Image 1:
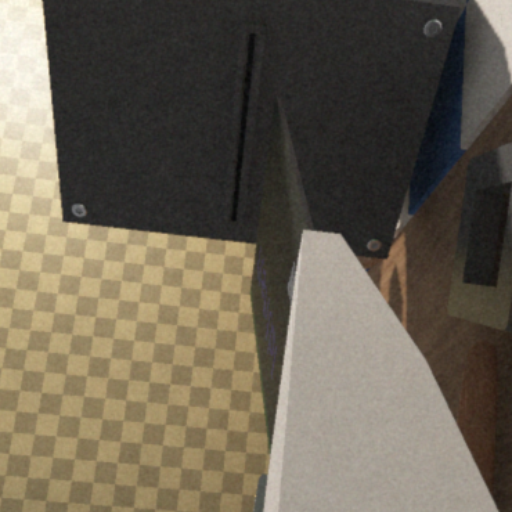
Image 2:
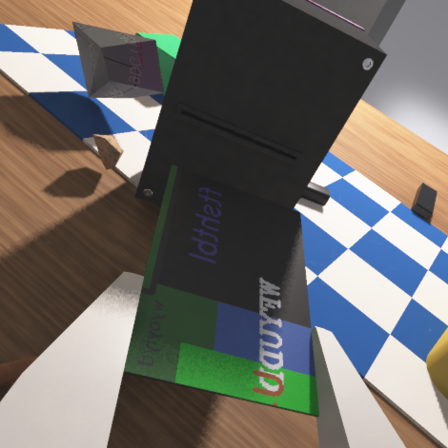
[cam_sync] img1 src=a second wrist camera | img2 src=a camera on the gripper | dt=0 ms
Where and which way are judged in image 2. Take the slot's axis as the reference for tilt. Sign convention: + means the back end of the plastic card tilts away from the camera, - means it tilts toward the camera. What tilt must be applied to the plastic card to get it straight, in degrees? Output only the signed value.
-6
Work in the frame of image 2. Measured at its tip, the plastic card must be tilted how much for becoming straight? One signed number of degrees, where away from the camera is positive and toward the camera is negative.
+6°
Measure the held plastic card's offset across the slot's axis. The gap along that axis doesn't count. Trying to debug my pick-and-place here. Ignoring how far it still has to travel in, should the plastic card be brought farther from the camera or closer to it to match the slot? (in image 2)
Closer
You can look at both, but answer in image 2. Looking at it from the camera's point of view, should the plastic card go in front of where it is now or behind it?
front
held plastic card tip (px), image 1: (263,204)
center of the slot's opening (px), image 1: (242,137)
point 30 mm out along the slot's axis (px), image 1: (236,195)
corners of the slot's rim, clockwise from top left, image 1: (249,36), (255,37), (236,220), (231,219)
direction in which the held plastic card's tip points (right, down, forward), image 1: [-0.12, -0.69, 0.71]
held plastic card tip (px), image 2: (238,189)
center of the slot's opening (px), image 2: (241,136)
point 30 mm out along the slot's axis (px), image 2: (242,169)
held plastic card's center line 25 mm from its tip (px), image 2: (235,233)
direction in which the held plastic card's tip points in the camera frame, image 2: [0.05, -0.76, 0.65]
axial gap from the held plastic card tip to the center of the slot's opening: 34.3 mm
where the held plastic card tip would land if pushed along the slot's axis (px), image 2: (237,150)
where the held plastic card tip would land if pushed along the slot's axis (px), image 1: (266,136)
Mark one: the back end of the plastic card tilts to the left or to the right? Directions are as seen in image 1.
right
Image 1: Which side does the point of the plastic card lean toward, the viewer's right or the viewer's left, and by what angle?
The viewer's left, 7°
